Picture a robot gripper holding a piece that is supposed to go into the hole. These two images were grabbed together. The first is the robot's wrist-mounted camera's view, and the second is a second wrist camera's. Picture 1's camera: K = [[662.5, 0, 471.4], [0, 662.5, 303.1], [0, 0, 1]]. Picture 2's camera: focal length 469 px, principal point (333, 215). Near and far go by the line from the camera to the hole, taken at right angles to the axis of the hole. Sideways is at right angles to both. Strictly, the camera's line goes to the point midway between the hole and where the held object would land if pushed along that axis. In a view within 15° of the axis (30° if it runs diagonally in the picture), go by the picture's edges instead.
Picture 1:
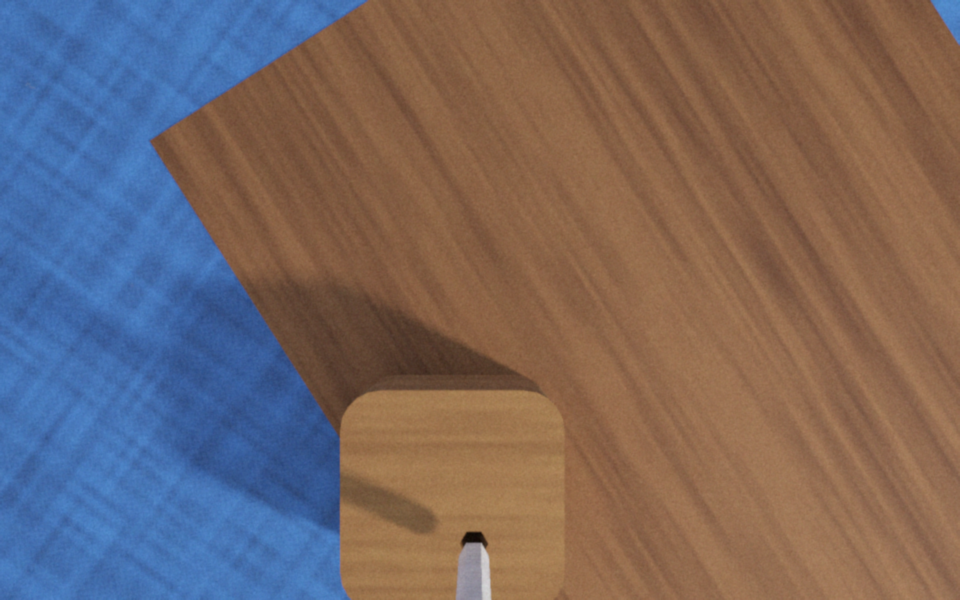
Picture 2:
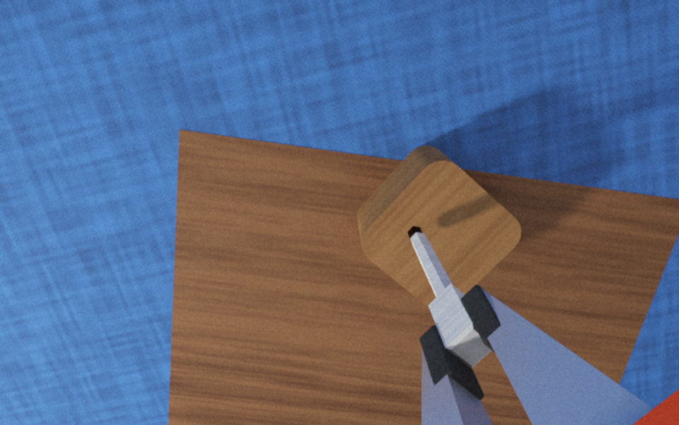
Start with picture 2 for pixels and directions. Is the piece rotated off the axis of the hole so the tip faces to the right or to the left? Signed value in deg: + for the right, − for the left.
0
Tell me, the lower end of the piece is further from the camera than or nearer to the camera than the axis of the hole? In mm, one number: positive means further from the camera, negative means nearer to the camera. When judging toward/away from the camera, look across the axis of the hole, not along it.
-0.1
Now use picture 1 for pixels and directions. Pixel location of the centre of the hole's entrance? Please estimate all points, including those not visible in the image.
(473, 543)
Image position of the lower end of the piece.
(473, 555)
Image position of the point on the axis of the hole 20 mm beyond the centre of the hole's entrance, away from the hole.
(474, 574)
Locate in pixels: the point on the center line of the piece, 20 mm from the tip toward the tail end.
(473, 589)
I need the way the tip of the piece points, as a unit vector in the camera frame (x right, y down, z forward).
[0.01, 0.00, 1.00]
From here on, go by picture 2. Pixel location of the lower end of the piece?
(418, 239)
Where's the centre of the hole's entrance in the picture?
(415, 233)
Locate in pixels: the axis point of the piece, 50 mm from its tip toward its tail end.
(443, 289)
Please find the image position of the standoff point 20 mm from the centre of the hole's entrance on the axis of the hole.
(423, 249)
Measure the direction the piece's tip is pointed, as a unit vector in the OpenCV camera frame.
[-0.01, -0.31, 0.95]
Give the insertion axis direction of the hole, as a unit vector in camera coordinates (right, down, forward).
[0.00, -0.31, 0.95]
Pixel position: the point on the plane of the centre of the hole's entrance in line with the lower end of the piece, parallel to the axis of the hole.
(415, 233)
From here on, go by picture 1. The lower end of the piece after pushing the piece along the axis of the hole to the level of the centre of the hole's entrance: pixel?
(473, 544)
